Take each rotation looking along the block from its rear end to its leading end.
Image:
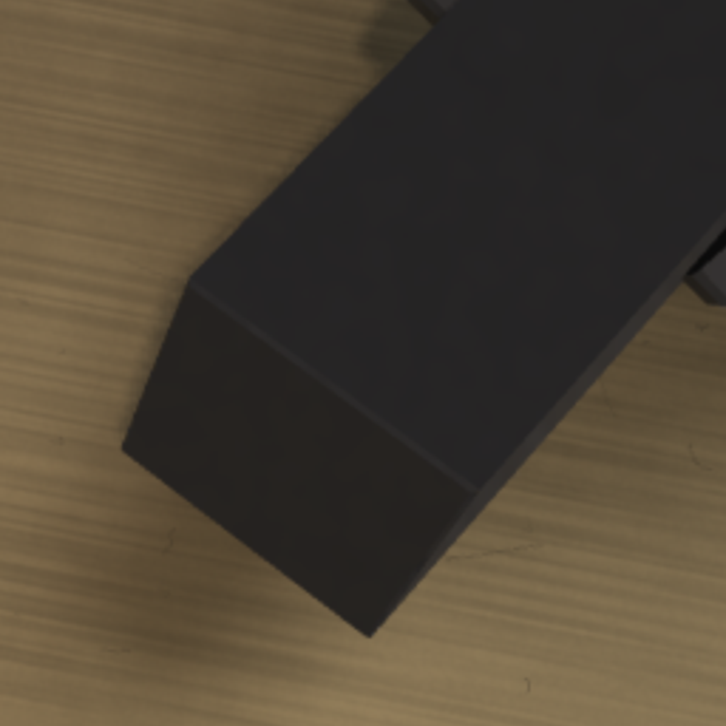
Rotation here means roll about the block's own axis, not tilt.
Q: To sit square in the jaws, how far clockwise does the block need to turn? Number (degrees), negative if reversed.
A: -16
